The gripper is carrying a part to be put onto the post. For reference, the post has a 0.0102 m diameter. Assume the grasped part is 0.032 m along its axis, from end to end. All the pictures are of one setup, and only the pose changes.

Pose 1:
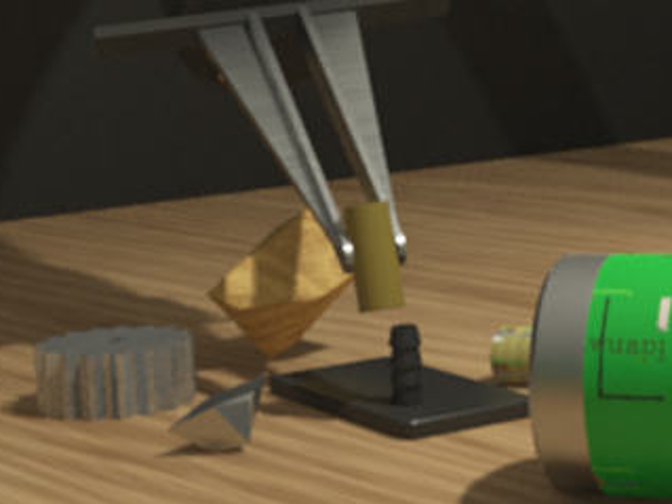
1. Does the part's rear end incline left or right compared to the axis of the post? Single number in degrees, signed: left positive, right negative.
7
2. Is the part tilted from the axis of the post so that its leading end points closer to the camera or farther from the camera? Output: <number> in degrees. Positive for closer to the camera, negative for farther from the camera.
8
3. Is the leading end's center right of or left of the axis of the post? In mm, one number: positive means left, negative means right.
6.3

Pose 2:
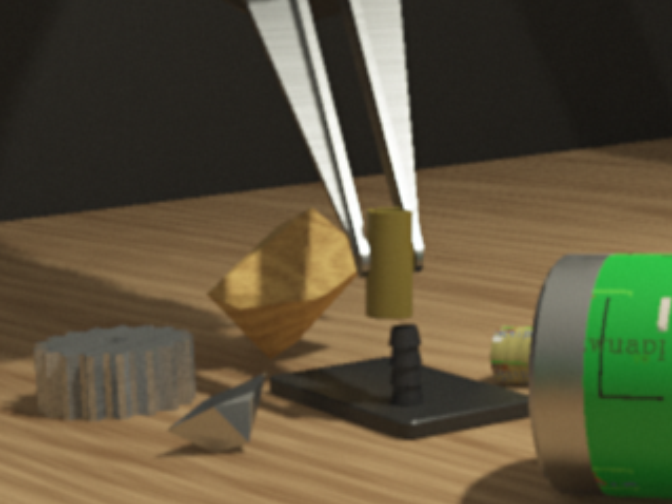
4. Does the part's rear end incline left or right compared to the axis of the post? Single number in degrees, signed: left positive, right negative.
-3
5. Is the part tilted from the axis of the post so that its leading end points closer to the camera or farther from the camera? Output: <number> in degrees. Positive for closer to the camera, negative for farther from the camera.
1
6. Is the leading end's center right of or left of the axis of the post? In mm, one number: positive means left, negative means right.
4.3

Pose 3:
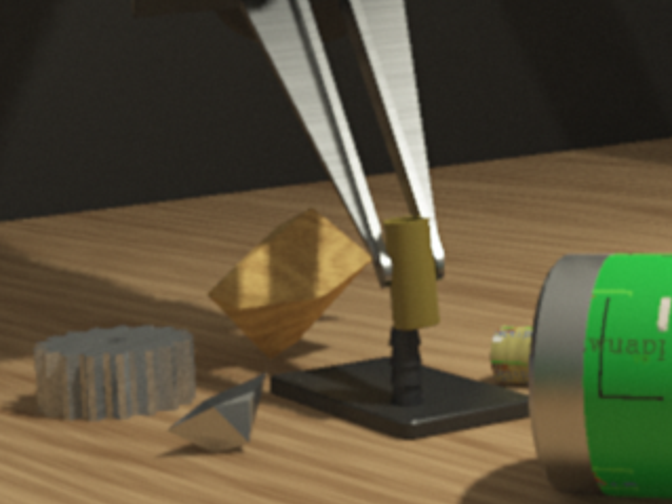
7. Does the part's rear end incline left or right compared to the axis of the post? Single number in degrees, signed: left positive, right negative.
3
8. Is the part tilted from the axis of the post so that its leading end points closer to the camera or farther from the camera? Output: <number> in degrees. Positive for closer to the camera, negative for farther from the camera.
-1
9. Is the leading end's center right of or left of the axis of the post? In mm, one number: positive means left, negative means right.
-3.8

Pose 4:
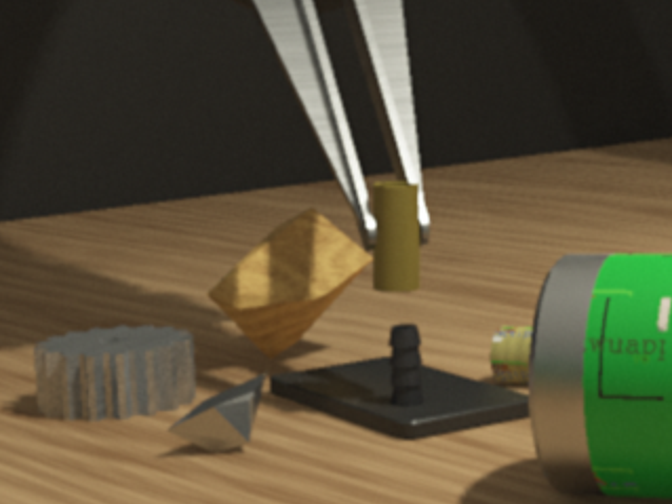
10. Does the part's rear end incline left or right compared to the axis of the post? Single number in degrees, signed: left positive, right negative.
-3
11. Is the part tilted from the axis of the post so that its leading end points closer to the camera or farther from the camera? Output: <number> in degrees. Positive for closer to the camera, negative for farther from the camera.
1
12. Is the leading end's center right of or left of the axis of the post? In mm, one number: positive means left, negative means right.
1.8

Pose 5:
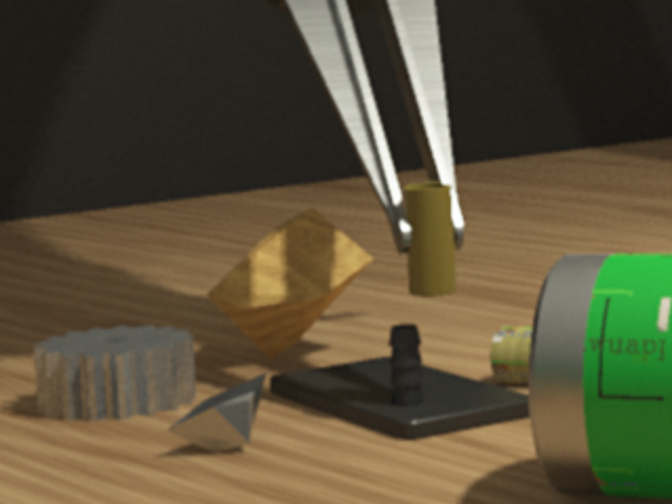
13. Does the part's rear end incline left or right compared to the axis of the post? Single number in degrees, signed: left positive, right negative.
0
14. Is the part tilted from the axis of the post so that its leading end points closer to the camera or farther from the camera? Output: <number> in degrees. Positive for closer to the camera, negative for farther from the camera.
-2
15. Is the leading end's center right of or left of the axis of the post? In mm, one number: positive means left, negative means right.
-9.0

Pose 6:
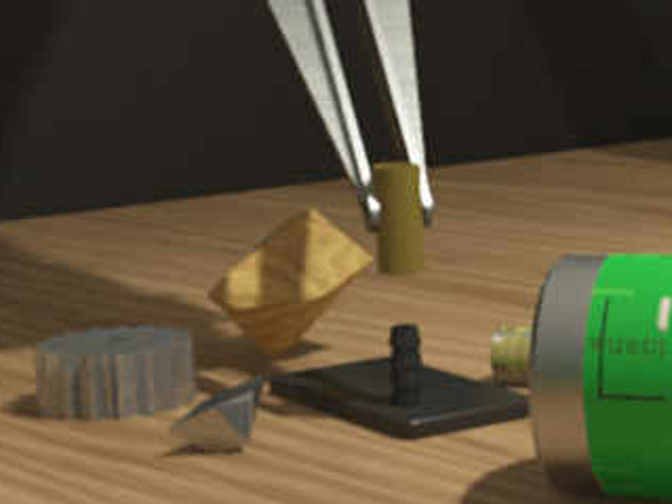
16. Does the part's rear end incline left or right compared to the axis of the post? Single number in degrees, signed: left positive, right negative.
0
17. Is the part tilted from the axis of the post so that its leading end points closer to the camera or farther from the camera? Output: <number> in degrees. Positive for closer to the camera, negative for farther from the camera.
0
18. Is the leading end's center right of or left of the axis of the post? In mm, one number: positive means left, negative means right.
0.0

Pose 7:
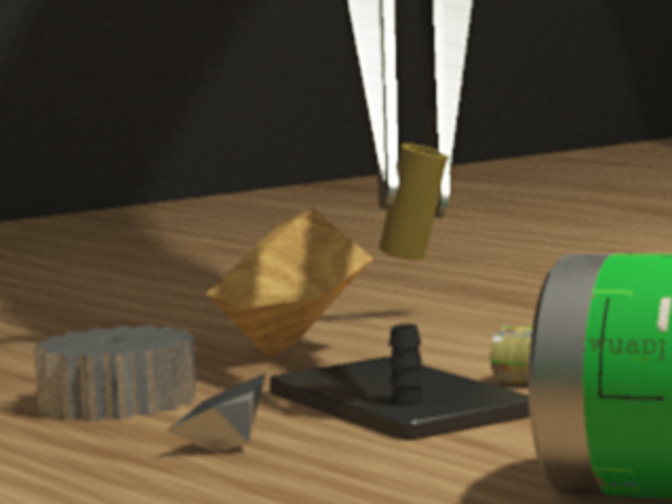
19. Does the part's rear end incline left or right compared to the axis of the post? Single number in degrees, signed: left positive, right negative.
-15
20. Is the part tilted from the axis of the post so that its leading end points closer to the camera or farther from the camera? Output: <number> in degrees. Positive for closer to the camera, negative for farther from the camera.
-4
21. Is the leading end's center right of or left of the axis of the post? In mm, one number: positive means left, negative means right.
-0.3

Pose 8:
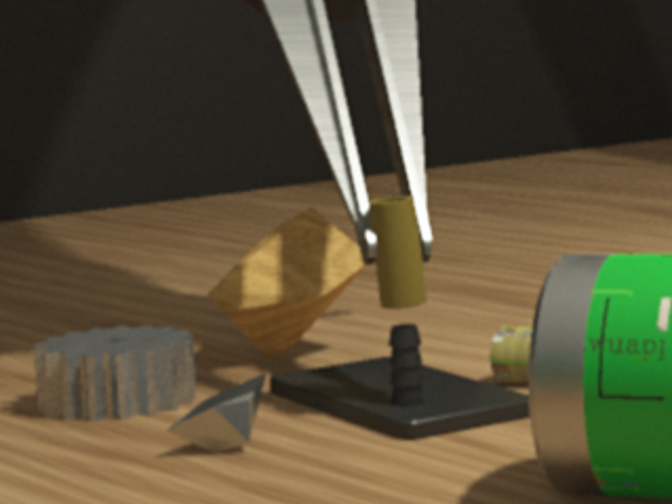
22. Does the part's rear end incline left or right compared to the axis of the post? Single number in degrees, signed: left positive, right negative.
4
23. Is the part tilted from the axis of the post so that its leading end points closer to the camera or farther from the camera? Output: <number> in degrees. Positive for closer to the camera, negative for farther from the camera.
0
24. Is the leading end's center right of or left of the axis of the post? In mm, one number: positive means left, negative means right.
-0.2
